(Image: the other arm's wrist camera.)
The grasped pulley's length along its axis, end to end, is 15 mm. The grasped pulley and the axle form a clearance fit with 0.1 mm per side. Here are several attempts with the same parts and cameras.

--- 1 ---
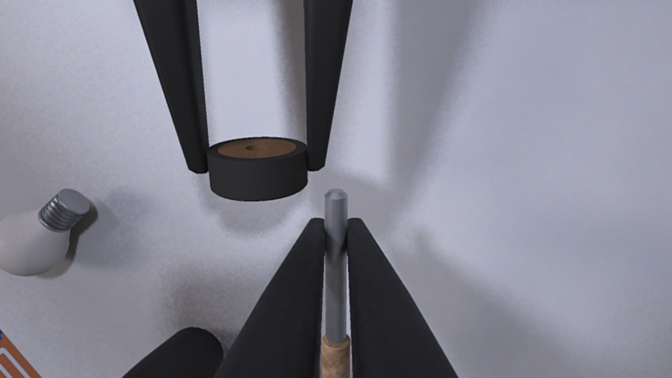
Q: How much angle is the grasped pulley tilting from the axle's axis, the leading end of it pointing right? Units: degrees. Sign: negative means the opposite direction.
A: 0
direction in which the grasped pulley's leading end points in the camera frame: [0.00, 0.94, 0.34]

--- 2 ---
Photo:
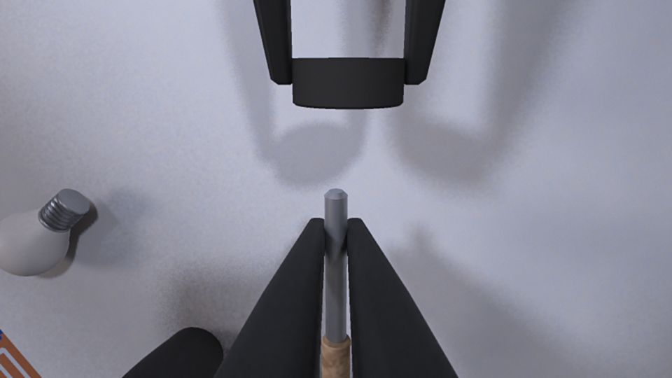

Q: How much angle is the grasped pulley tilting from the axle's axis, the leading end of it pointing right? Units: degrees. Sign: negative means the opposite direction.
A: 0
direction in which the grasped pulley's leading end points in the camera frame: [0.00, 0.96, 0.28]

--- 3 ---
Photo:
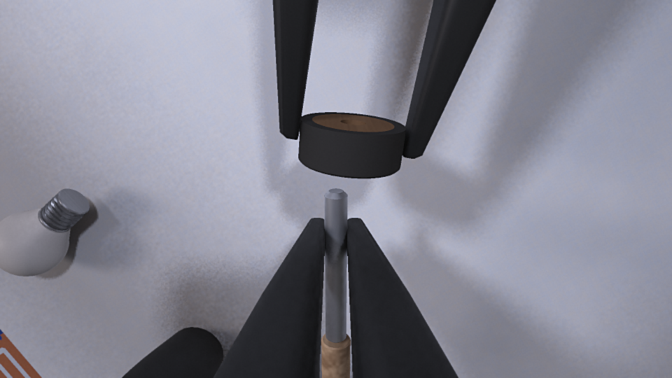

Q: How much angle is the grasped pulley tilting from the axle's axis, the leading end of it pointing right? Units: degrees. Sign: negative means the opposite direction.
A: -5
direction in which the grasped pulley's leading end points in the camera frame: [-0.09, 0.94, 0.34]

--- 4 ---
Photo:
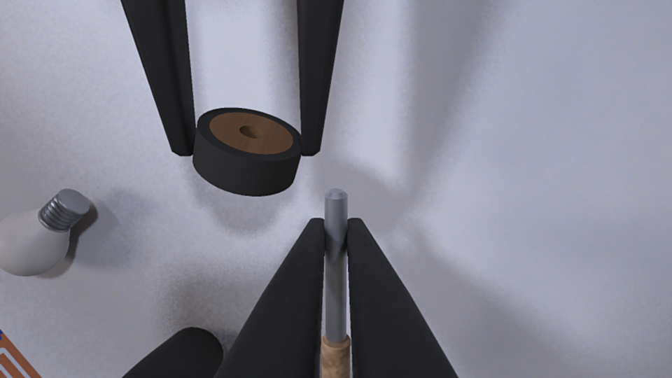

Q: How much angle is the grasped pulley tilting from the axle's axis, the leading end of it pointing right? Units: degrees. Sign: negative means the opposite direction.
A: -15
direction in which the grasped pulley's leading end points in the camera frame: [-0.28, 0.81, 0.52]

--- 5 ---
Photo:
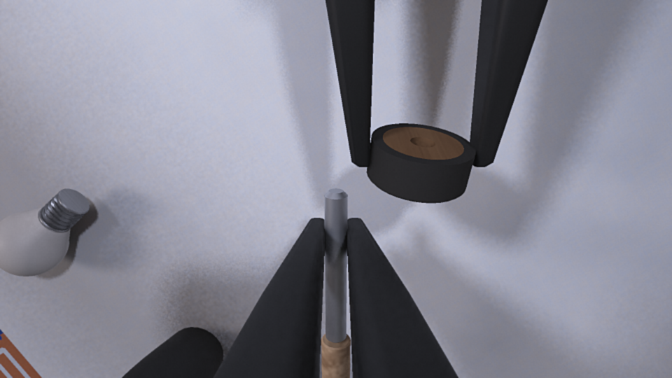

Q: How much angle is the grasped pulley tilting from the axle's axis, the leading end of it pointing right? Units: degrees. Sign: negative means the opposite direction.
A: -6
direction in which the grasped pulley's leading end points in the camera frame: [-0.09, 0.87, 0.49]

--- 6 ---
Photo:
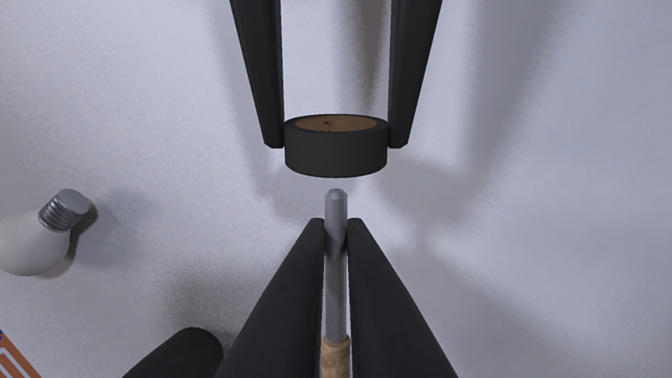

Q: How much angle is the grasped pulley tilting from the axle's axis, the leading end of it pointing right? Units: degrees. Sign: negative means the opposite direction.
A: 0
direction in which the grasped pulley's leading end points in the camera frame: [0.00, 0.94, 0.34]

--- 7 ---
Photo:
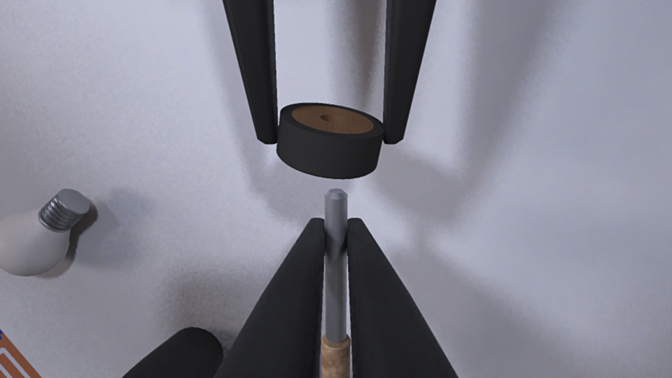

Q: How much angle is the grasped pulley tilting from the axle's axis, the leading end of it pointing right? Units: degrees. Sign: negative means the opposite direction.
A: -9
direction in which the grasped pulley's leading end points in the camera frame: [-0.16, 0.88, 0.44]

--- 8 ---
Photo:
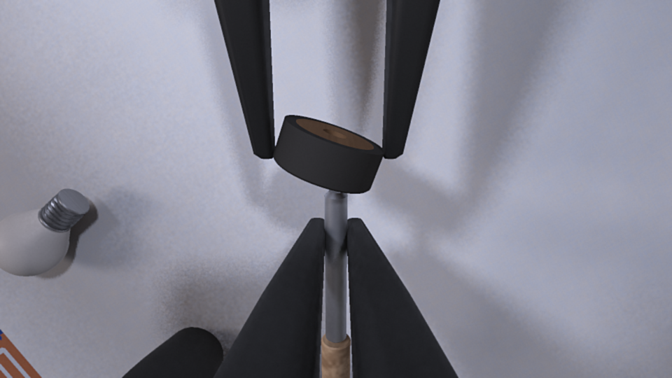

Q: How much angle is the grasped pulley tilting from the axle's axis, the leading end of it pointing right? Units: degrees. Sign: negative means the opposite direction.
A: -19
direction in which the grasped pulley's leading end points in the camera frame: [-0.33, 0.90, 0.29]
